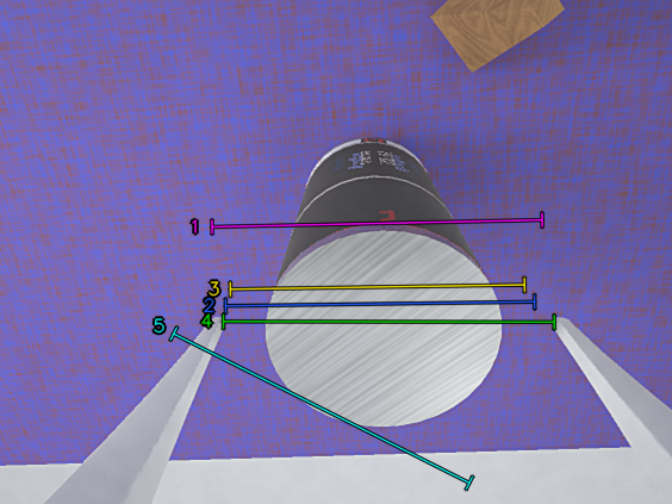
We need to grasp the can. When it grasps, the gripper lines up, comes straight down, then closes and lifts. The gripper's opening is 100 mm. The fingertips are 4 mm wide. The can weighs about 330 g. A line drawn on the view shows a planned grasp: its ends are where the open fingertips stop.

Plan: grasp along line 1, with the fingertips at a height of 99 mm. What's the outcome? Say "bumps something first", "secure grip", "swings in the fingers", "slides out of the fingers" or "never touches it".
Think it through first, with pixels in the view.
Open fingertips: (212, 226) and (542, 219)
Way in: clear.
The fingers overlap it by 23 mm from their tips.
They meet a corner or a slope.
That's too steep for friction to hold.
Answer: slides out of the fingers
